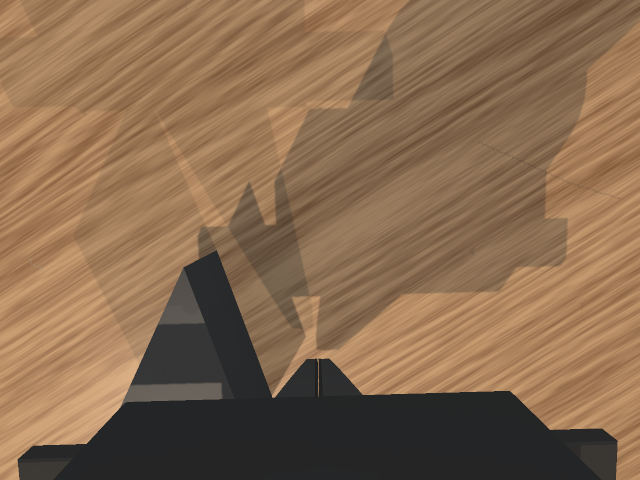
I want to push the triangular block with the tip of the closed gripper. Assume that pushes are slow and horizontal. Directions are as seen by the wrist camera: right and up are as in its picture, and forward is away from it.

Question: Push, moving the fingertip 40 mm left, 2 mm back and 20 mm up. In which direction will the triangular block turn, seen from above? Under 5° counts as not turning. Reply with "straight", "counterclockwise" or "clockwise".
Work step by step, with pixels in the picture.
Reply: The push goes from (318, 366) to (206, 313).
In the picture, it goes mostly left.
The center of mass is at (199, 367). Projected to the push's height, it's at (207, 355).
The push's line passes above the center of mass.
Pushing left, above the center of mass, turns it counterclockwise.
Answer: counterclockwise
